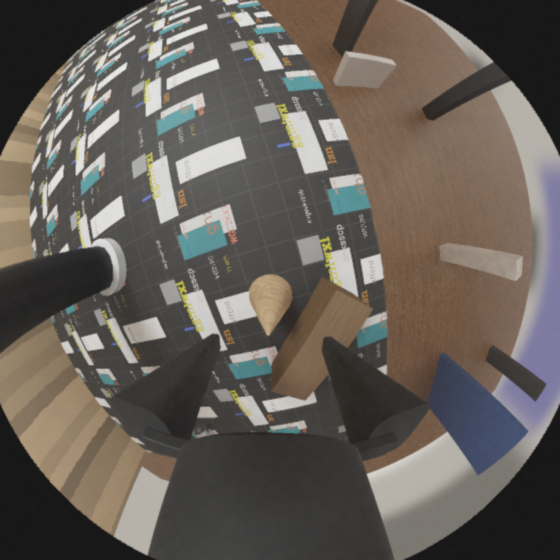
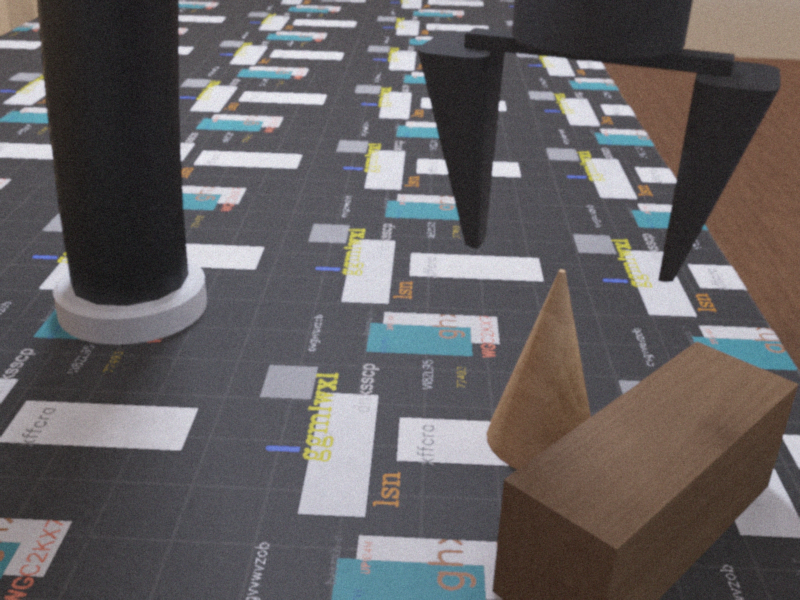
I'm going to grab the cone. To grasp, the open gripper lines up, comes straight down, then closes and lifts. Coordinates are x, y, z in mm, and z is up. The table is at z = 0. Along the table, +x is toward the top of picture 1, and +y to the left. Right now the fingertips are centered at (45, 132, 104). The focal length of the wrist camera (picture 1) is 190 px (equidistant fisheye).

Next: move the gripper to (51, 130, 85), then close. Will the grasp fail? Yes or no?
No

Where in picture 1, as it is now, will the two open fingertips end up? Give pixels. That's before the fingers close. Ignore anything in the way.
(226, 323) and (319, 325)

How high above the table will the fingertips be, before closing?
85 mm

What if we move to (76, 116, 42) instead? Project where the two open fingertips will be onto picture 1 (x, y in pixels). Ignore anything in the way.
(247, 281) and (324, 284)

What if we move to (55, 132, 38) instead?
(234, 300) and (308, 302)

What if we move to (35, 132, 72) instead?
(230, 332) and (313, 334)

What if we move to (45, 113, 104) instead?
(244, 341) and (345, 341)

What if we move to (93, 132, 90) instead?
(218, 275) and (322, 278)

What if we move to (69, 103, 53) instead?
(260, 292) and (339, 294)

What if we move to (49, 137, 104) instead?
(213, 336) and (316, 339)

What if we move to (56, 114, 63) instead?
(247, 308) and (330, 310)
